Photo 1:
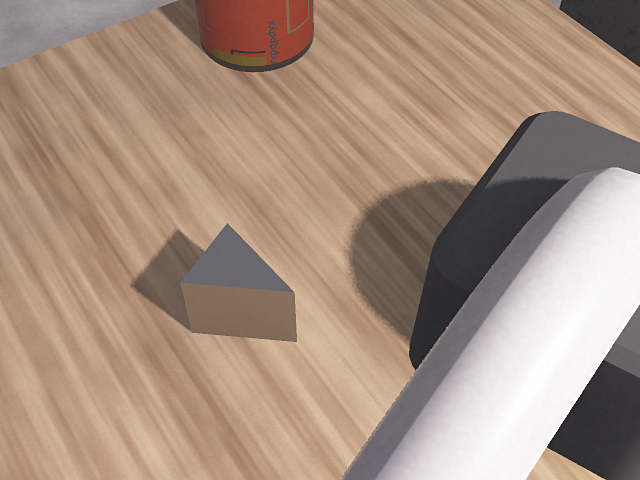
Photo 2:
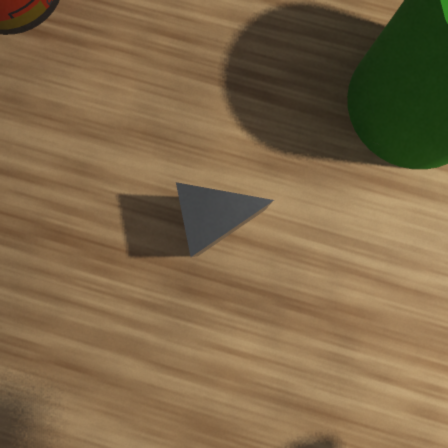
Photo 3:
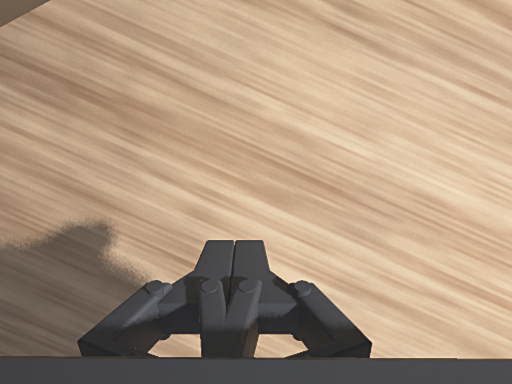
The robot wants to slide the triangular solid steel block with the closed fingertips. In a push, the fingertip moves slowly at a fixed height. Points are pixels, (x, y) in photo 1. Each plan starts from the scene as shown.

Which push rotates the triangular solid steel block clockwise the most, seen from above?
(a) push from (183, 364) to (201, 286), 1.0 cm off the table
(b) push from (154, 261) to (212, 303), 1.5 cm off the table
(a)

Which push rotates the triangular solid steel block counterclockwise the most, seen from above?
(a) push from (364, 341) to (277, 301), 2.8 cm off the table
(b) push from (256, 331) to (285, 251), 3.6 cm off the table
(b)
